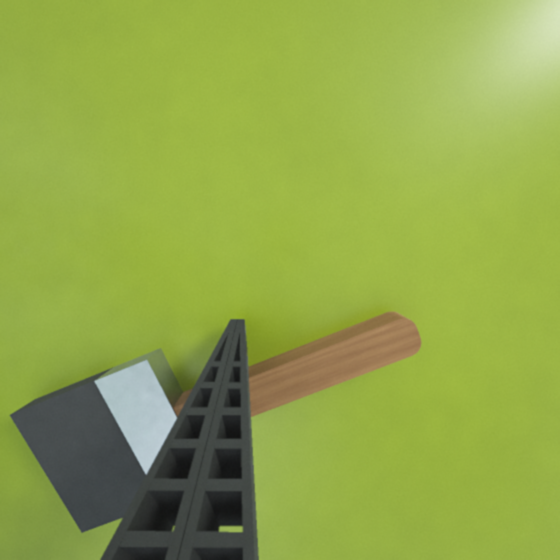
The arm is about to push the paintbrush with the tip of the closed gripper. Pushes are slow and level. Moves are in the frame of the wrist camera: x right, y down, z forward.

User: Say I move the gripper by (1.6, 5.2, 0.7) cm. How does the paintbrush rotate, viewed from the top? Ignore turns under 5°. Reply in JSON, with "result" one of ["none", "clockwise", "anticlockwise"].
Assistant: {"result": "clockwise"}
